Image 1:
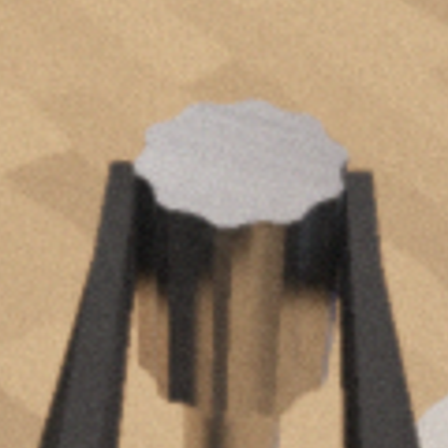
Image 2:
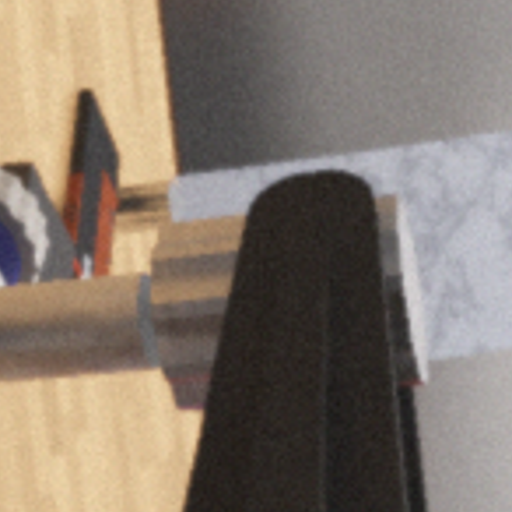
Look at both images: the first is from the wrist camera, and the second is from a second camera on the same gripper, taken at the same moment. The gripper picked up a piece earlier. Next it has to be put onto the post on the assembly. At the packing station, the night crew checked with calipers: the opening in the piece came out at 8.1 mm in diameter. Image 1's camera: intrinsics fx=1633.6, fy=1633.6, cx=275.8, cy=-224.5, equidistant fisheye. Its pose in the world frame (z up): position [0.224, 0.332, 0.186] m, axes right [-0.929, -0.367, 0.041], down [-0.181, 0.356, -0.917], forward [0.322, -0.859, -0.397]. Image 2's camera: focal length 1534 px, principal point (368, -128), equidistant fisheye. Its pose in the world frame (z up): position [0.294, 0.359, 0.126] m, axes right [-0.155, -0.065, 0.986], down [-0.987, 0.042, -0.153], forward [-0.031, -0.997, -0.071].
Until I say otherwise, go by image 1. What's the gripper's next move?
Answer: It's lined up and straight, so slide it straight on.
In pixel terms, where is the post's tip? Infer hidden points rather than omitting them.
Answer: (233, 369)
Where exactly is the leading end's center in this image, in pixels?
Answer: (234, 352)
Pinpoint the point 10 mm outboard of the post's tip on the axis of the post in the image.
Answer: (237, 275)
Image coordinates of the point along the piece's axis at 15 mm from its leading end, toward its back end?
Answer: (240, 202)
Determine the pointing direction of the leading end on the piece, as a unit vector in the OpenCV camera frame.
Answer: [-0.04, 0.92, 0.39]
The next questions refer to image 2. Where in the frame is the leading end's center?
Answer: (175, 318)
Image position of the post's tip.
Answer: (151, 320)
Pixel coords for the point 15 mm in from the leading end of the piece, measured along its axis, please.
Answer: (363, 296)
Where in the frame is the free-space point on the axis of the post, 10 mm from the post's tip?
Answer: (274, 307)
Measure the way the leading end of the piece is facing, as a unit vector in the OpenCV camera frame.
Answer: [-0.99, 0.15, 0.07]
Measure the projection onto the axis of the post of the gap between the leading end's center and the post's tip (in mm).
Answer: 2.0 mm
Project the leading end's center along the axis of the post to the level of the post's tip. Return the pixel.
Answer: (151, 321)
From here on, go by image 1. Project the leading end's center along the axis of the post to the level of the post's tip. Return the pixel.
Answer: (234, 370)
